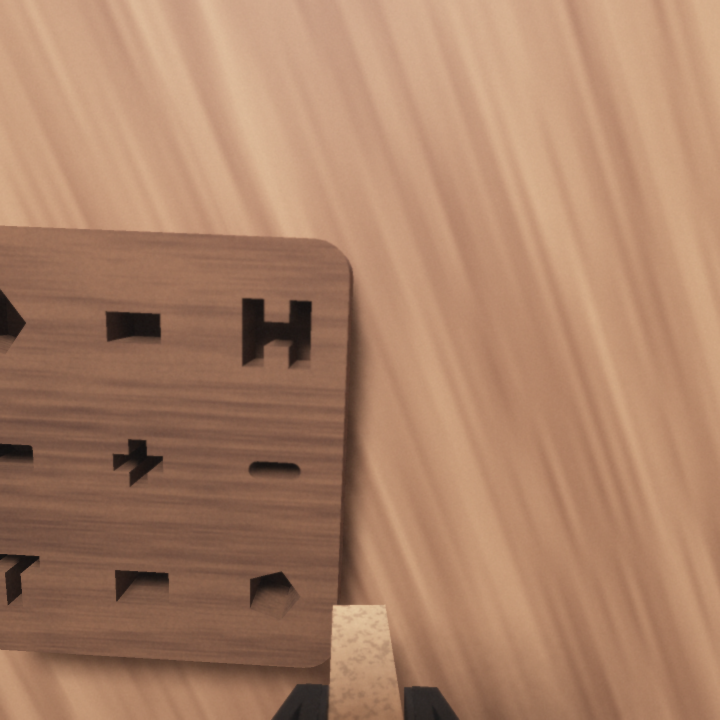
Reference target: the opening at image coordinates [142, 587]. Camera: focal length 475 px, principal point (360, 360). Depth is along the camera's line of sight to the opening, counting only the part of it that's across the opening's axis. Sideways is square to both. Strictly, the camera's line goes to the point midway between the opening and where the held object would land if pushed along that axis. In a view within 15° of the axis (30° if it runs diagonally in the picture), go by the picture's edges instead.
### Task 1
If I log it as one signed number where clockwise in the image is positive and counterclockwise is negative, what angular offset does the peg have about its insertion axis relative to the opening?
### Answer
-2°
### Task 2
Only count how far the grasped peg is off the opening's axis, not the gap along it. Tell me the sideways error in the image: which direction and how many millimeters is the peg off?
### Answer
Right, 41 mm
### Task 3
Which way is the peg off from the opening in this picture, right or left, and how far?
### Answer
Right, 41 mm
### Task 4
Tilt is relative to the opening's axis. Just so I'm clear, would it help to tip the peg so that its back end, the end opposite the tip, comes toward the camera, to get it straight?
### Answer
No
